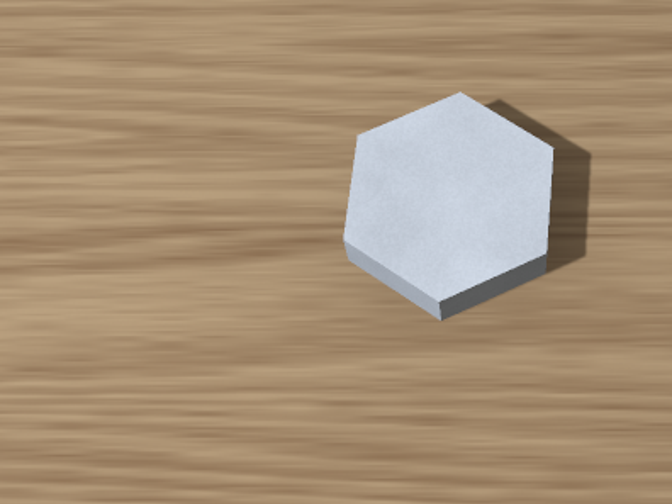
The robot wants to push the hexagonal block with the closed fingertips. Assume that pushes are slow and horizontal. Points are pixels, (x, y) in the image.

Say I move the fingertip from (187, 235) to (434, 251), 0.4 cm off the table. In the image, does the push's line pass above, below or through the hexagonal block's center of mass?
Below it

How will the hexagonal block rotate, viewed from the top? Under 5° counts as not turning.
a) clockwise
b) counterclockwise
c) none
b
